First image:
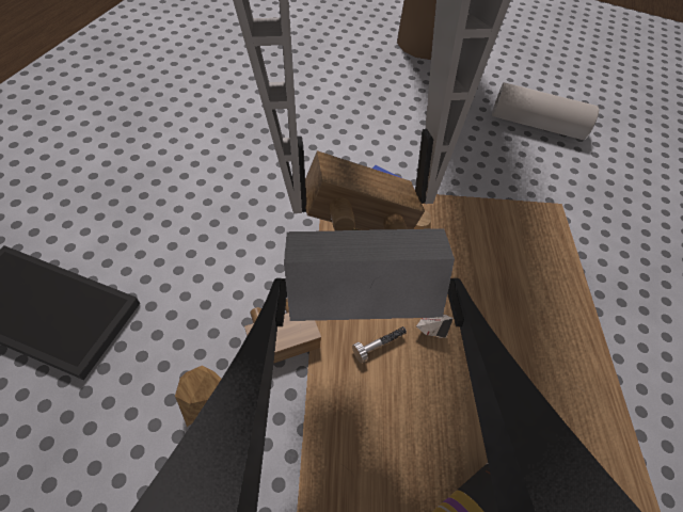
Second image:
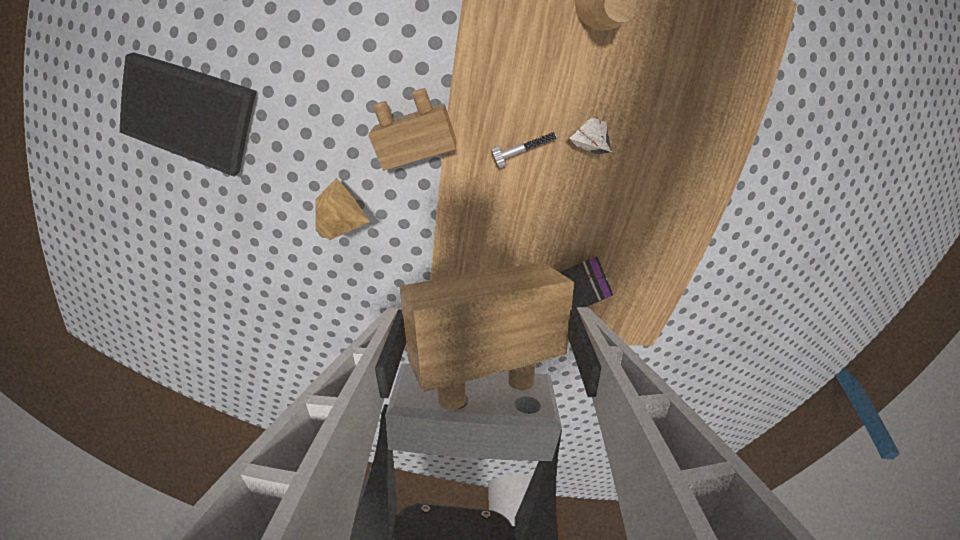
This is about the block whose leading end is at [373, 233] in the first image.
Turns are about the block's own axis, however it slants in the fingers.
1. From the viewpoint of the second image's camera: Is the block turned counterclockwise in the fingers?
Yes
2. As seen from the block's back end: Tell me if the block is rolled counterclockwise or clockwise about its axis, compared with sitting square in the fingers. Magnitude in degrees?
23 deg counterclockwise
